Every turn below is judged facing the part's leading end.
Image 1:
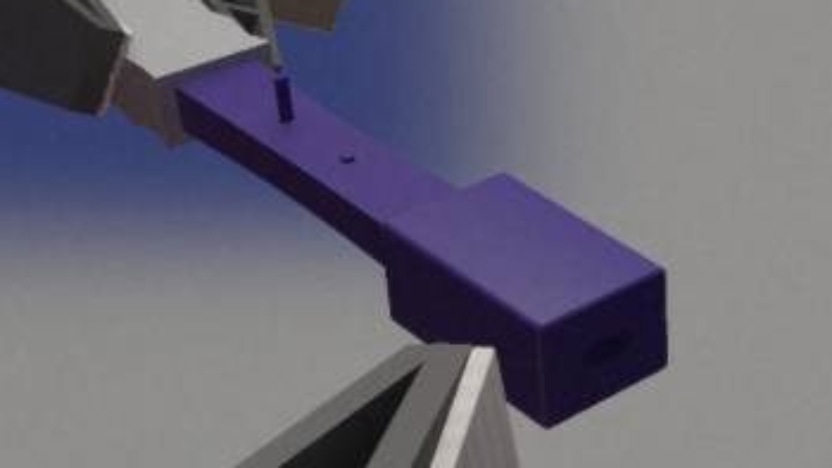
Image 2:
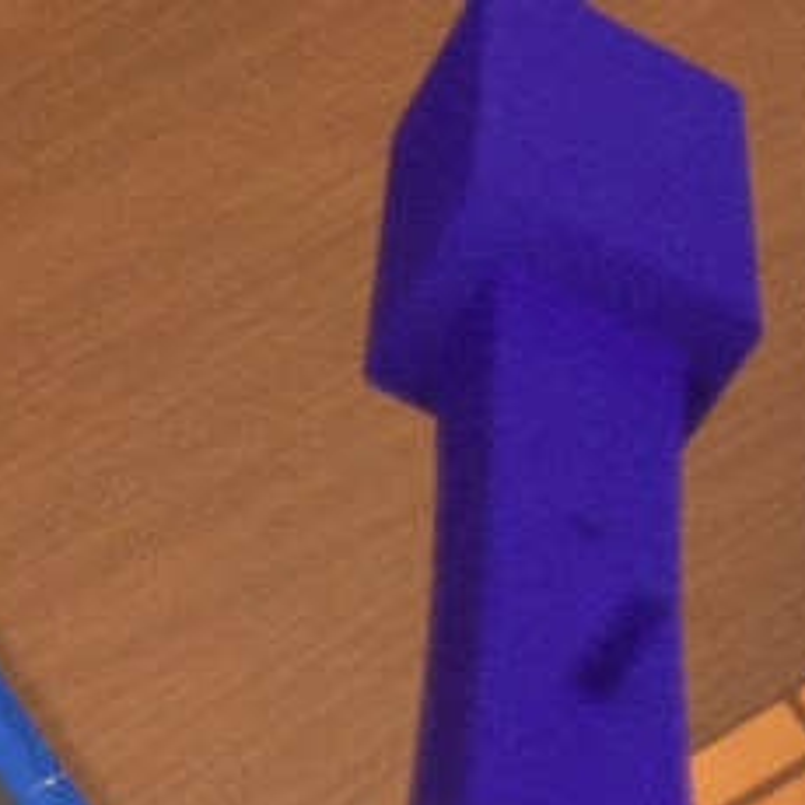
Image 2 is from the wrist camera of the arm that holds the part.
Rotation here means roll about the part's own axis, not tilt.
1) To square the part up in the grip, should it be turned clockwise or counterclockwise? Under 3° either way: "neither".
Clockwise
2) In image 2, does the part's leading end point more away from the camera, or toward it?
Away
